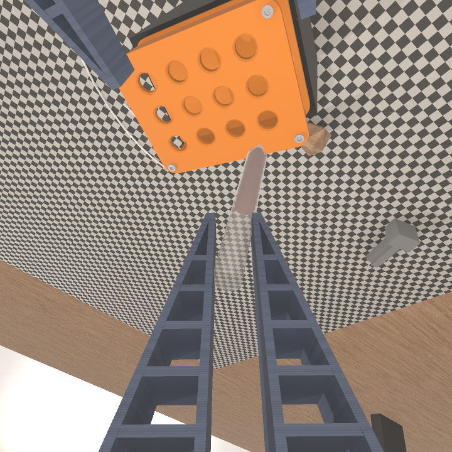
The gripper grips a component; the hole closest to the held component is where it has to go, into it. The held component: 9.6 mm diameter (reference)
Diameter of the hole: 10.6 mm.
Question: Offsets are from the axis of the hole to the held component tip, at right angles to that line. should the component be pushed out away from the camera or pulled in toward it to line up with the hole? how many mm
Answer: pulled in toward the camera, 0.9 mm
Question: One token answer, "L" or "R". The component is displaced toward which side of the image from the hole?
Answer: L
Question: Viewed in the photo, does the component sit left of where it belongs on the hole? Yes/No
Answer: Yes
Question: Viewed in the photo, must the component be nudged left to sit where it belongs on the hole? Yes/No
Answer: No
